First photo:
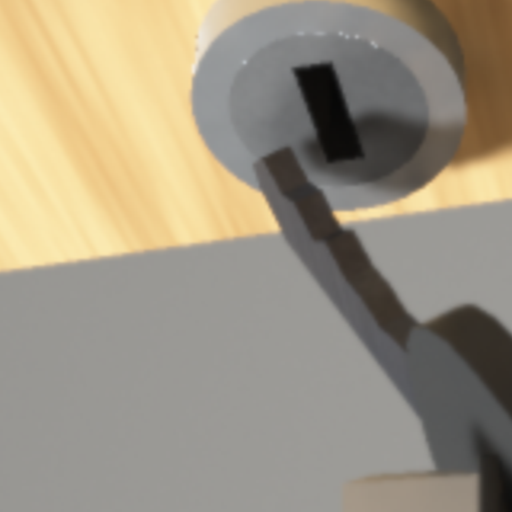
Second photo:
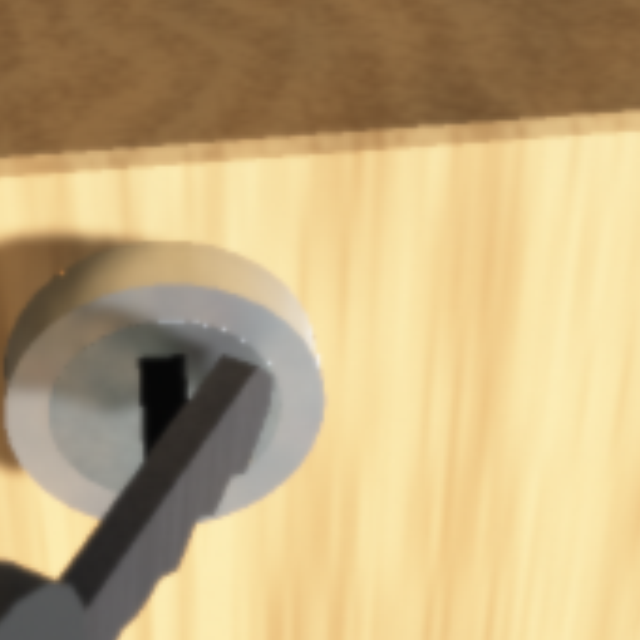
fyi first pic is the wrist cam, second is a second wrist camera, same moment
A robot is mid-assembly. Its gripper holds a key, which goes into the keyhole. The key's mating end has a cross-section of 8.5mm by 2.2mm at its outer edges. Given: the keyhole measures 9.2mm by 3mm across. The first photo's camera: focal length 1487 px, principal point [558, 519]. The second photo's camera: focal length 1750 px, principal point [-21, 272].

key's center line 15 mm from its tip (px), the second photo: [145, 542]
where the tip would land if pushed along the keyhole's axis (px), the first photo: [271, 155]
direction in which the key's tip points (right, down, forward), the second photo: [0.50, -0.52, 0.69]
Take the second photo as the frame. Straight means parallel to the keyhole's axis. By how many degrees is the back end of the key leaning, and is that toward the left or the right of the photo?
29°, toward the left.
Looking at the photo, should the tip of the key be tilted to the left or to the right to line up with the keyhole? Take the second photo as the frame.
To the left.
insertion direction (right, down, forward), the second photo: [0.01, -0.59, 0.81]
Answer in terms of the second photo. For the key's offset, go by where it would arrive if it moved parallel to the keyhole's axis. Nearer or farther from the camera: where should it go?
farther
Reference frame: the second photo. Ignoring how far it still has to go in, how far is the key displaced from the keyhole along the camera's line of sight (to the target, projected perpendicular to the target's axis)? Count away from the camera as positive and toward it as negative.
-2.5 mm
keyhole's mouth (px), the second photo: [164, 412]
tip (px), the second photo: [254, 386]
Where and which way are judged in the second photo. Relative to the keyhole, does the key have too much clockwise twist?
Yes.
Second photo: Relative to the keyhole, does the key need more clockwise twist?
No.
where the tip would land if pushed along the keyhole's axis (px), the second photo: [251, 368]
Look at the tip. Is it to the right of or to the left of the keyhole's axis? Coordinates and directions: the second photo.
right
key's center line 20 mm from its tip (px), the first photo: [398, 338]
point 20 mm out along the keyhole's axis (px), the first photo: [319, 322]
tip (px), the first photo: [269, 170]
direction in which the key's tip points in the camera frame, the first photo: [-0.53, -0.69, 0.49]
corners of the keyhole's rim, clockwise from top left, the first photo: [291, 67], [332, 60], [365, 157], [327, 162]
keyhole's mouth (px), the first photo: [329, 113]
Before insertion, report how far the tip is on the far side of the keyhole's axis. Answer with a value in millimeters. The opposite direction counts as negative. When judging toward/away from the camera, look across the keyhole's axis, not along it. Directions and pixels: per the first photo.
4.7
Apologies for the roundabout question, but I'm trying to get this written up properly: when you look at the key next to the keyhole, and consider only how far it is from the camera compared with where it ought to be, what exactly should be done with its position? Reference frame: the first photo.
Move it closer to the camera
